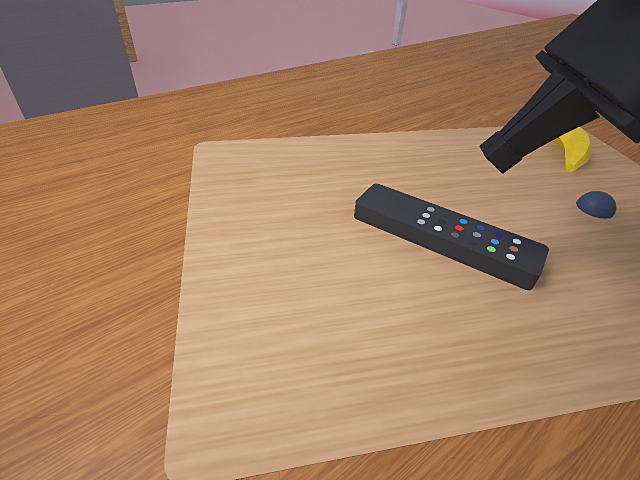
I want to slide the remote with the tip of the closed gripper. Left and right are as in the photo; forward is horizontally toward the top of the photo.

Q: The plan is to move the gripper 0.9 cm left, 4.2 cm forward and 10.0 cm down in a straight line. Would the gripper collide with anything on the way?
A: Yes
